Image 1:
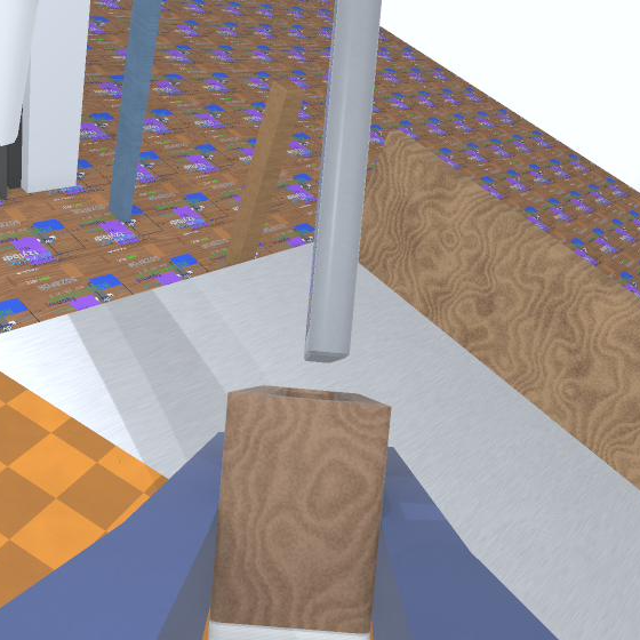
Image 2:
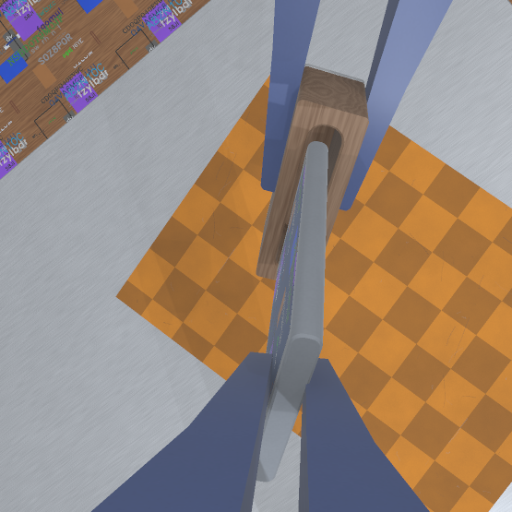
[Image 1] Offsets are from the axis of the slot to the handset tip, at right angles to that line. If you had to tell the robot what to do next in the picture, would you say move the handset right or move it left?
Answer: I'd say move it left.
